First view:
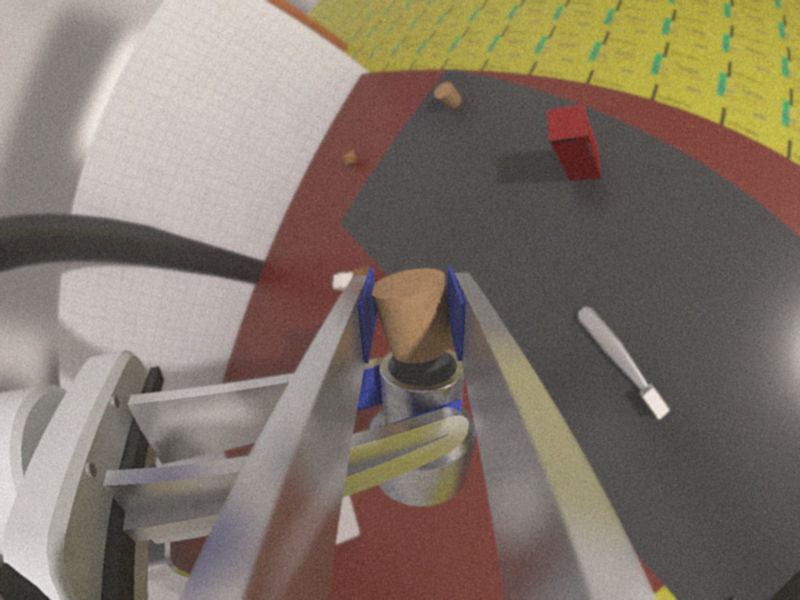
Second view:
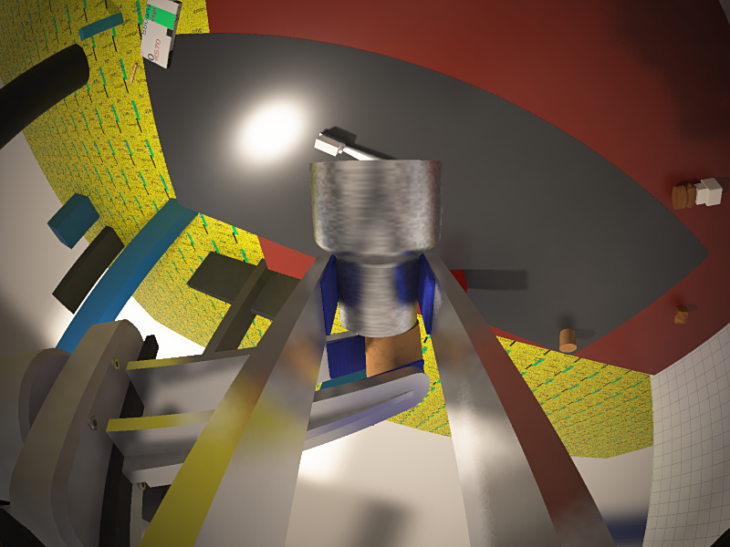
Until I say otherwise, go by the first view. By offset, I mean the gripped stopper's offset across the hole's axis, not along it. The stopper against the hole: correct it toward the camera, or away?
toward the camera
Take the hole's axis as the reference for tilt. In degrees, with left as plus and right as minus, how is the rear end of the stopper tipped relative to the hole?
+10°
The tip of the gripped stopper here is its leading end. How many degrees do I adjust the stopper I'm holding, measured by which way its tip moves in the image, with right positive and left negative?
-10°
